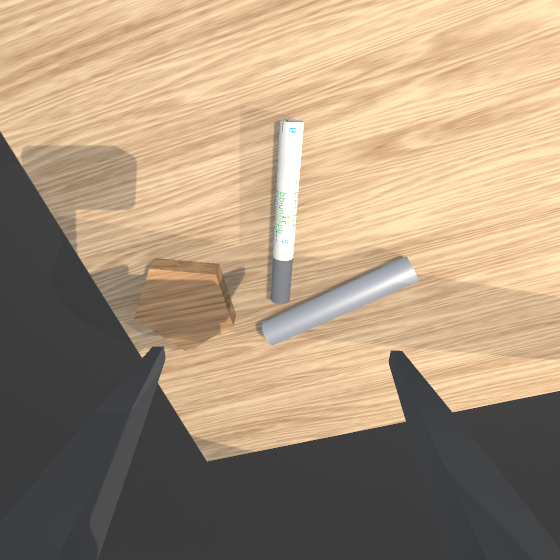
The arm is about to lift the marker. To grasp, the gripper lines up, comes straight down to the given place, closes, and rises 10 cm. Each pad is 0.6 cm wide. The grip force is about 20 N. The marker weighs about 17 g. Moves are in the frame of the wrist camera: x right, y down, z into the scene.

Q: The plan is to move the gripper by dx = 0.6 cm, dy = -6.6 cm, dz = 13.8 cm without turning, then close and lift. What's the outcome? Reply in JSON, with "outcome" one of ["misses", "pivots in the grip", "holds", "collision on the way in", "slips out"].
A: {"outcome": "misses"}

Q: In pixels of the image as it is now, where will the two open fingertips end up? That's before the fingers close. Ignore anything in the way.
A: (229, 225) and (343, 227)
